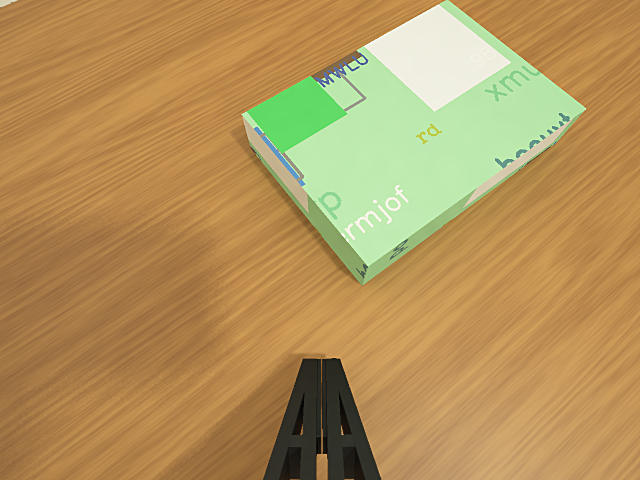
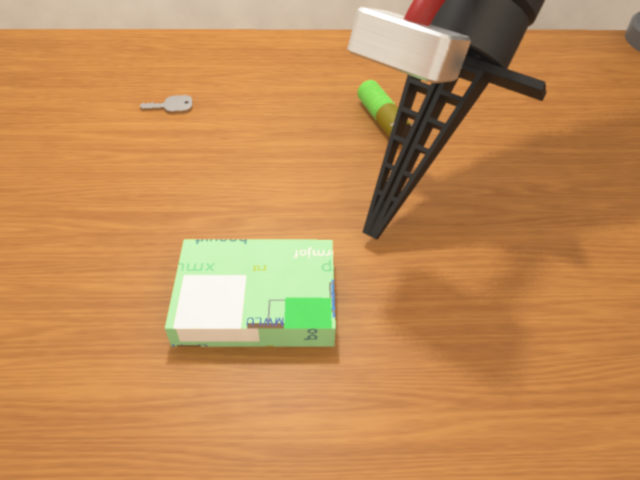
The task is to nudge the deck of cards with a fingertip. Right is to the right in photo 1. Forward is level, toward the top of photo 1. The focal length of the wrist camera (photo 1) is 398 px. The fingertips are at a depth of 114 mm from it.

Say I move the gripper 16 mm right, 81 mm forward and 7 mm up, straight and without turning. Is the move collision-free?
No

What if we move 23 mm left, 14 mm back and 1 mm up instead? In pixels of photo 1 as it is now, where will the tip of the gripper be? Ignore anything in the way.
(235, 420)

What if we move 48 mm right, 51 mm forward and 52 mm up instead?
(544, 97)
